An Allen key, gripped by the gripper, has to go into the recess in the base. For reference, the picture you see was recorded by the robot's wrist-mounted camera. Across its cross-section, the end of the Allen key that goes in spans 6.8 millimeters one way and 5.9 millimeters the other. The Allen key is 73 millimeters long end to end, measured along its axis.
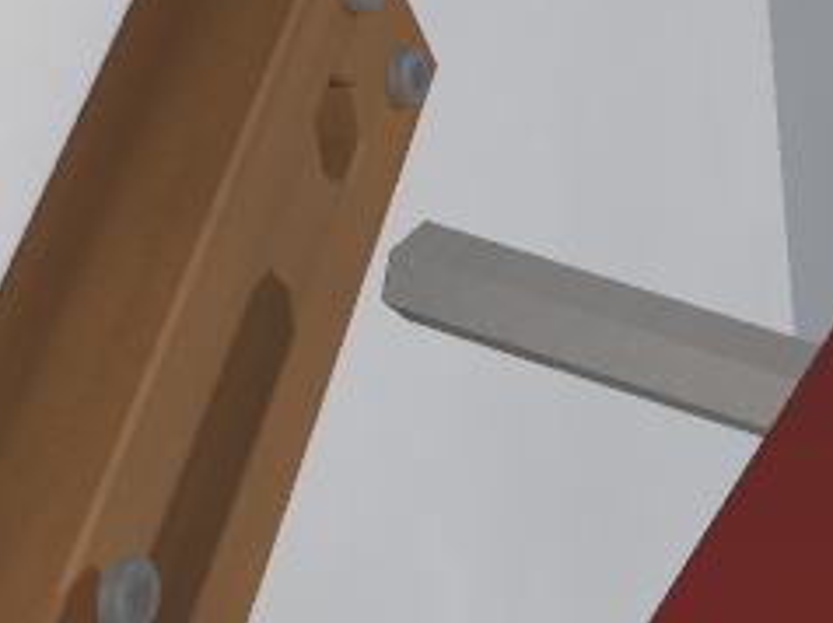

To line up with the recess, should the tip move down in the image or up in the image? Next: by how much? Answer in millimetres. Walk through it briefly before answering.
Tip at [411, 268], recess at [341, 130]
Gap along the axis ≈ 7.9 mm
Pushed straight in, it lands at [290, 266]
Its miss has a component of 137.2 px down in the image
Scale that way ≈ 15.0 px/mm
Offset = 137.2 / 15.0 = 9.1 mm
So: Up, 9.1 mm

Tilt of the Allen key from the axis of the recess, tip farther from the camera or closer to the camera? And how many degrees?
Farther, 12°

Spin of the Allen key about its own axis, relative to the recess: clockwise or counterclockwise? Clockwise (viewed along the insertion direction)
Clockwise

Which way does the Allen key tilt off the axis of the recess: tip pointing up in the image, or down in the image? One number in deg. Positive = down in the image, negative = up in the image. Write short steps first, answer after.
Tip at [411, 268]
20 mm back along its center line: [680, 356]
If it were straight, that would be at [717, 274]
The difference has a component of 78.8 px down in the image
At about 15.65 px/mm, that's 78.8 / 15.65 = 5.0 mm
Its rear end leans asin(5.0 / 20) = 14° that way, so its tip points up in the image
So: -14

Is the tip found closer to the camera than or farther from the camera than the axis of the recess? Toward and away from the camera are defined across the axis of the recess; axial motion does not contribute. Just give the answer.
Closer

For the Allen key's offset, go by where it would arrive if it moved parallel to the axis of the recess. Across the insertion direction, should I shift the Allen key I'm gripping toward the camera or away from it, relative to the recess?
I should shift it away from the camera.

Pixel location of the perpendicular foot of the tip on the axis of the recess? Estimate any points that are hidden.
[456, 132]

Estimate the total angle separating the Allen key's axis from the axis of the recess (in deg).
19°
